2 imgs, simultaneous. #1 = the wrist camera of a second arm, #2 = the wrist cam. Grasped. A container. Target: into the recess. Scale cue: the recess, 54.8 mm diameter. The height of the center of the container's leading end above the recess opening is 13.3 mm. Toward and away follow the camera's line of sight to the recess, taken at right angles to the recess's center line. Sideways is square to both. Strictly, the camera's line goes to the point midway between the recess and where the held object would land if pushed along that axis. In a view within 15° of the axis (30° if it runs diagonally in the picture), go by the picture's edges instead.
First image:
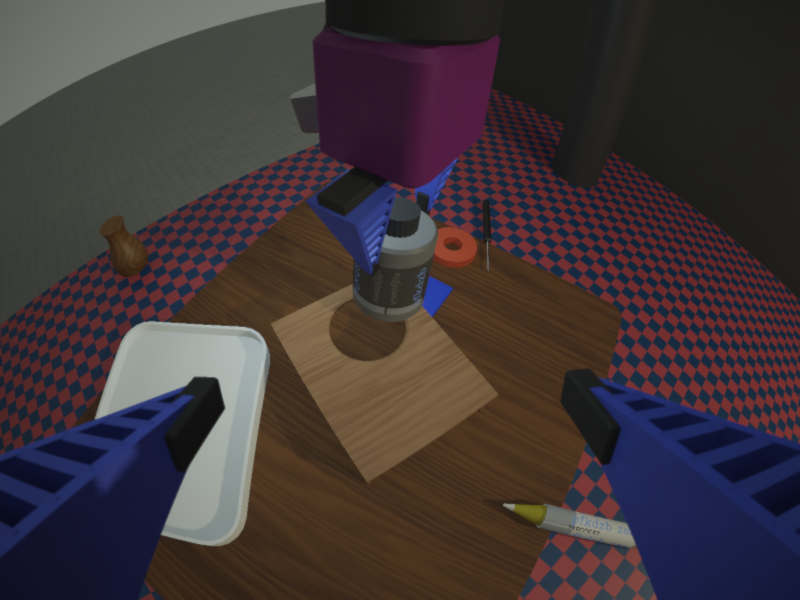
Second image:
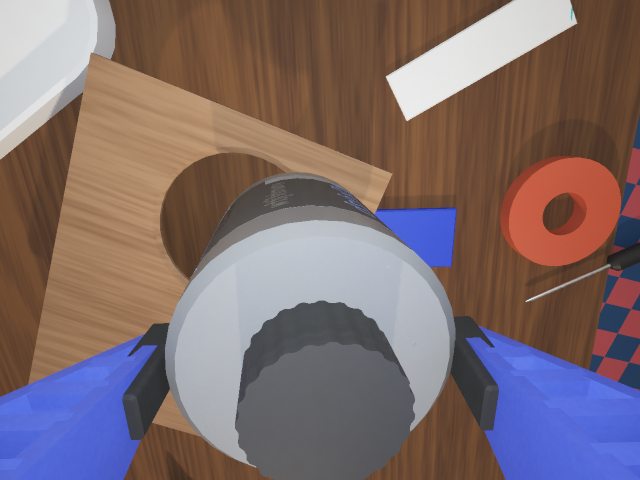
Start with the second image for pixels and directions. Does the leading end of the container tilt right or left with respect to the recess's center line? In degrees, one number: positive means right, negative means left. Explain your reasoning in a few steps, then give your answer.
Leading end at [296, 249]
50 mm back along its center line: [311, 329]
If it were straight, that would be at [284, 330]
The difference has a component of 23.8 px right
At about 4.96 px/mm, that's 23.8 / 4.96 = 4.8 mm
Its rear end leans asin(4.8 / 50) = 6° that way, so its leading end points left
So: -6
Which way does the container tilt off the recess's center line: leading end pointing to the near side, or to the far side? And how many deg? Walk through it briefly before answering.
Leading end at [296, 249]
50 mm back along its center line: [311, 329]
If it were straight, that would be at [284, 330]
The difference has a component of 9.8 px to the near side
At about 4.52 px/mm, that's 9.8 / 4.52 = 2.2 mm
Its rear end leans asin(2.2 / 50) = 3° that way, so its leading end points to the far side
So: Far side, 3 degrees
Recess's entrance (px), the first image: [367, 325]
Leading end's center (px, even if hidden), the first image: [388, 296]
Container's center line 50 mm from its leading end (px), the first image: [395, 240]
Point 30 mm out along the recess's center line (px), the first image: [366, 300]
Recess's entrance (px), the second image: [236, 232]
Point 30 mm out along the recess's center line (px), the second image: [215, 261]
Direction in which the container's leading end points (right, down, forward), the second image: [-0.12, -0.30, 0.94]
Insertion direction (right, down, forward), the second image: [-0.02, -0.31, 0.95]
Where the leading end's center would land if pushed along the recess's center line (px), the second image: [298, 237]
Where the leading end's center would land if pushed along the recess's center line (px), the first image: [387, 307]
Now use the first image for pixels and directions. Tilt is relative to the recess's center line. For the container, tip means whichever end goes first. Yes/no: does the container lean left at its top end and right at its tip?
no
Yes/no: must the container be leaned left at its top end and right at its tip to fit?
yes
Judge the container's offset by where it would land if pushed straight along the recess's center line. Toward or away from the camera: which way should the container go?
Toward the camera
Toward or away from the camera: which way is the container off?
Away from the camera
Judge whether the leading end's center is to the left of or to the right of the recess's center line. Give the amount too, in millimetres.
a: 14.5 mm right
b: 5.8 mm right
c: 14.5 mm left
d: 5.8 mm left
a
